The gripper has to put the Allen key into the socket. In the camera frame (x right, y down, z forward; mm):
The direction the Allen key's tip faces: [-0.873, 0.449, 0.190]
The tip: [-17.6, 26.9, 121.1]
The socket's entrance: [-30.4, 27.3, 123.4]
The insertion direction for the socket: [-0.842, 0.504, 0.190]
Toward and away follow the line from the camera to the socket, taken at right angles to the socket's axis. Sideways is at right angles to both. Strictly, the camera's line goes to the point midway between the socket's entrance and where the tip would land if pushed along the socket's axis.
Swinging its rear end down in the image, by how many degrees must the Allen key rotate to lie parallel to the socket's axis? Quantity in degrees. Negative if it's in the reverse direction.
-4
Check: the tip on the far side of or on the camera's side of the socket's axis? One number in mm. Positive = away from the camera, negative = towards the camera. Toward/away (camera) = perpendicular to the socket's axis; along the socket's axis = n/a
0.4
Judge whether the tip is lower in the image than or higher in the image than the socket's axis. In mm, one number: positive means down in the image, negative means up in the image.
6.2
